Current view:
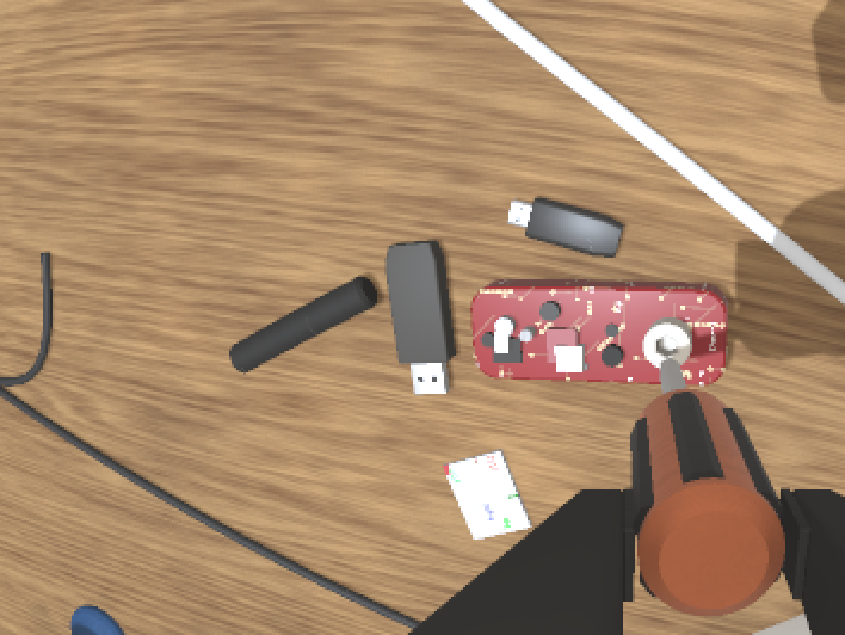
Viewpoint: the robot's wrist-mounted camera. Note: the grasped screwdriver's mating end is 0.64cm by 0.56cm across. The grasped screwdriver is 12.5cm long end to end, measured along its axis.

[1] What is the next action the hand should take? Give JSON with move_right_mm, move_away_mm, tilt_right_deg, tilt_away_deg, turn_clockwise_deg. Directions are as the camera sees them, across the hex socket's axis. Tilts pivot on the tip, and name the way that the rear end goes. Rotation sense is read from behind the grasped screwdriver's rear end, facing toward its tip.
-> {"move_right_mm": -2.6, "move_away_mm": -2.2, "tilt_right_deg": -6, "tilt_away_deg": 7, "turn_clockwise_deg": 0}
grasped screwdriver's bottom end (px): [669, 367]
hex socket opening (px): [666, 347]
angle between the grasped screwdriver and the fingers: 0°
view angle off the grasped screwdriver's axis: 13°
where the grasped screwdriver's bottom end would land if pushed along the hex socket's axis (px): [672, 356]
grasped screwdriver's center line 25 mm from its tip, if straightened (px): [660, 396]
